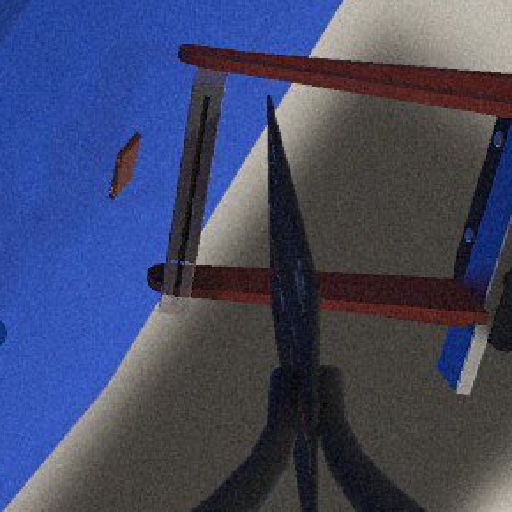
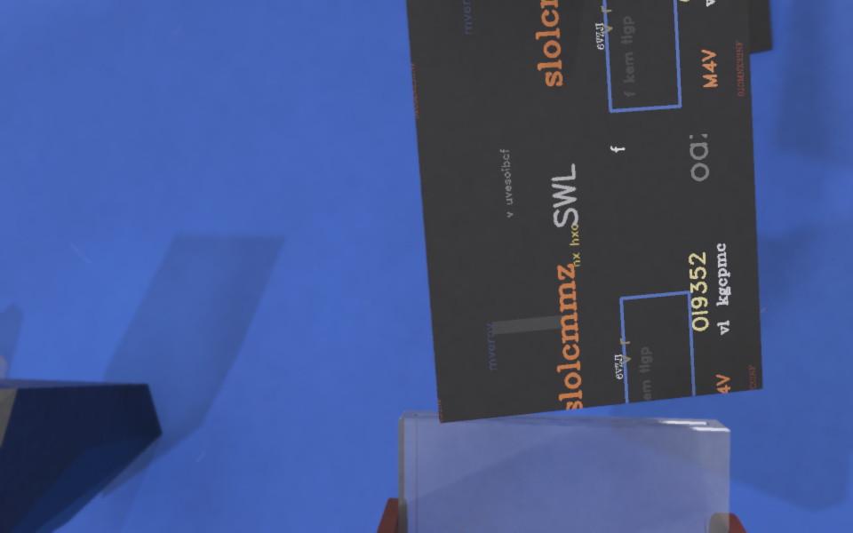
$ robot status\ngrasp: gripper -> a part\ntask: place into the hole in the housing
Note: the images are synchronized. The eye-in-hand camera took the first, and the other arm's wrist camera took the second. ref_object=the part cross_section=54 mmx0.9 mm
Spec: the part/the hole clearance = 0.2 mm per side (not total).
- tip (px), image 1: [270, 206]
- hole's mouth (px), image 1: [189, 206]
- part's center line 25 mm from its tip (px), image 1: [279, 255]
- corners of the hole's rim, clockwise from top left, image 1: [203, 100], [209, 101], [177, 302], [171, 301]
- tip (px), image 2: [603, 405]
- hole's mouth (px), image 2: [558, 418]
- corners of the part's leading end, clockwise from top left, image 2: [447, 421], [752, 388], [755, 390], [448, 422]
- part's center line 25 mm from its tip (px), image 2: [594, 252]
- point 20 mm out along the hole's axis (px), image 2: [559, 314]
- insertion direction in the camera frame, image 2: [0.00, 1.00, 0.02]
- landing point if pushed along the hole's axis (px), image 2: [603, 447]
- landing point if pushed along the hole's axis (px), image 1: [270, 197]

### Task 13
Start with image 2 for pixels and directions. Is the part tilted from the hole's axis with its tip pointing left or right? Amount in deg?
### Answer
right, 4 deg

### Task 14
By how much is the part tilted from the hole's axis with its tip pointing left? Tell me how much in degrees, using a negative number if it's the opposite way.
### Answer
-4

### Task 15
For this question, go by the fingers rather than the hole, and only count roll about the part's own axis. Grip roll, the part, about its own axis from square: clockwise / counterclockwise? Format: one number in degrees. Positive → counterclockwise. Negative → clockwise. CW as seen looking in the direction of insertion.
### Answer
-1

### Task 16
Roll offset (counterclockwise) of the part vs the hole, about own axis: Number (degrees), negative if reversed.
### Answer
12

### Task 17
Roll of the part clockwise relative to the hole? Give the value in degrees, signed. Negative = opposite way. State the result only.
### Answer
-12

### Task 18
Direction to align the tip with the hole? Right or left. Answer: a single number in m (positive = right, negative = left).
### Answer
-0.0078

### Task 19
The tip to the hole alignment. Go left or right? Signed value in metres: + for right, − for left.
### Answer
-0.0078

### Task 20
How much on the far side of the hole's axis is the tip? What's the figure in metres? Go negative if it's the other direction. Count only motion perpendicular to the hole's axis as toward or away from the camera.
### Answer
-0.0182

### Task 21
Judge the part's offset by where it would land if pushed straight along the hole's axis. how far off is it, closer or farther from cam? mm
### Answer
closer, 18.2 mm

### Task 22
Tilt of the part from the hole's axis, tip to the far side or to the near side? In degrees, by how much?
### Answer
far side, 5 deg

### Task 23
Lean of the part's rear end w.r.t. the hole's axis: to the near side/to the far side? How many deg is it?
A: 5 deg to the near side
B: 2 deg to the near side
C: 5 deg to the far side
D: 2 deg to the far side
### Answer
A

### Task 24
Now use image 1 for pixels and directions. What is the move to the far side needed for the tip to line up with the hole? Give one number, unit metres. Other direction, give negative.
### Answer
0.0043

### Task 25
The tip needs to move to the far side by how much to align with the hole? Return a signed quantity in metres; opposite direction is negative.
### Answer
0.0043
